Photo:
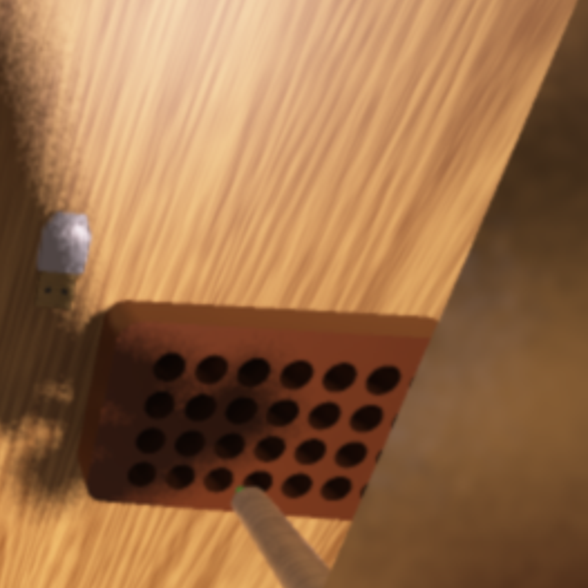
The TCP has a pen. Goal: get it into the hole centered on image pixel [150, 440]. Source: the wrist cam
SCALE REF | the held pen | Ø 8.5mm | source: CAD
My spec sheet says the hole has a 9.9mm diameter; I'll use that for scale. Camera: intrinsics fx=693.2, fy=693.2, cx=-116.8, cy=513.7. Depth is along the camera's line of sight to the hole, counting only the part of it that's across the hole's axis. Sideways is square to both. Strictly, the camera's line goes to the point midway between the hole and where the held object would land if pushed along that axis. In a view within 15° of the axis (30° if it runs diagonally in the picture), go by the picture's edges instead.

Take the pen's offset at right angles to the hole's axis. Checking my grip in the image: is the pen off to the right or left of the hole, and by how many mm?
Right, 14.8 mm
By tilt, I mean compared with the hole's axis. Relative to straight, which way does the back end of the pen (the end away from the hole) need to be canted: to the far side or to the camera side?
Far side
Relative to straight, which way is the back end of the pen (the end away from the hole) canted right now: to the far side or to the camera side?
Camera side
